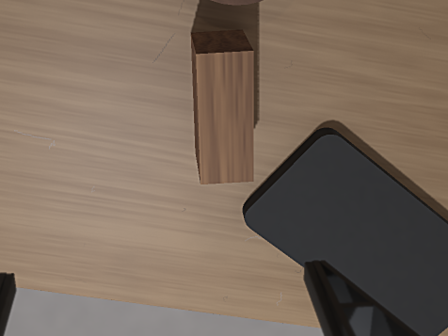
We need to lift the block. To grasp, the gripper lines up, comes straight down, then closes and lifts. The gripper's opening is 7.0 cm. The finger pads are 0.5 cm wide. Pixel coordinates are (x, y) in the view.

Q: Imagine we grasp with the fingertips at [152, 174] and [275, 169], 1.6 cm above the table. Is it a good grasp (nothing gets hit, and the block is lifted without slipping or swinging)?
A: No
